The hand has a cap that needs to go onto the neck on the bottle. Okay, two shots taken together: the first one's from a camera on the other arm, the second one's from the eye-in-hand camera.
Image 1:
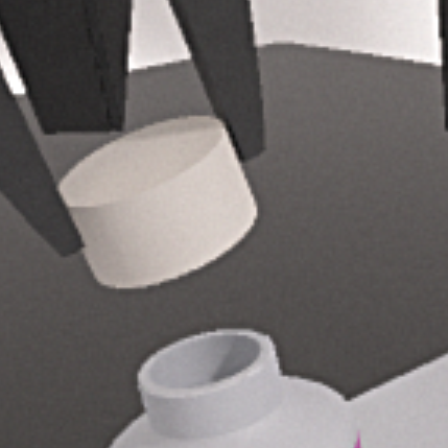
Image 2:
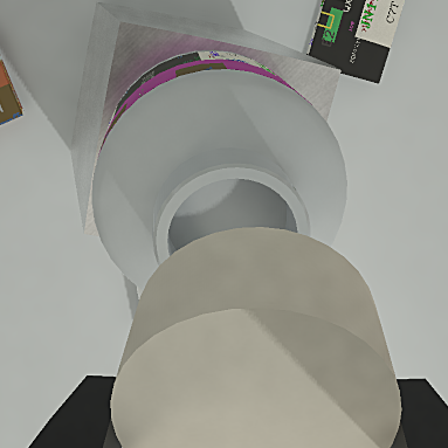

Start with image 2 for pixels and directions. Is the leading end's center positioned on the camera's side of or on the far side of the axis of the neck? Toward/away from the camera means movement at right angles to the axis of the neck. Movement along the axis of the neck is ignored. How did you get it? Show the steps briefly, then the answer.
Image 2: leading end at (256, 334), neck at (233, 240)
Image 1: leading end at (174, 239), neck at (204, 360)
Let g be the gap along the axis, d the offset away from image 2's camera, and s the offset to the right in image 2
s ≈ -0.5 mm
In image 2 it looks 15.6 mm out along the axis: 0.44 g + 0.9 d = 15.6
In image 1 it looks 27.9 mm out along the axis: 0.91 g - 0.36 d + 0.19 s = 27.9
Solving: g = 31.5 mm, d = 1.9 mm
Answer: far side

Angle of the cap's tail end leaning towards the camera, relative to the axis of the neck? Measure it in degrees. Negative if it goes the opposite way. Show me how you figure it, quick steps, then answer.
If it were straight, the cap would be seen about 36° from end-on
It's seen about 37° from end-on
Its tail end leans 37 - 36 = 1° away from the camera, so its leading end points towards the camera
Answer: -1
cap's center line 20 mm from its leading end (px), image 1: (140, 161)
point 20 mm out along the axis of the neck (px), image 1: (183, 282)
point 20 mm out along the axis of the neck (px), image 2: (246, 288)
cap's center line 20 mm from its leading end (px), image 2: (255, 423)
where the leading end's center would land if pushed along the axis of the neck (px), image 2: (233, 249)
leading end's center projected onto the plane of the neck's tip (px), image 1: (207, 363)
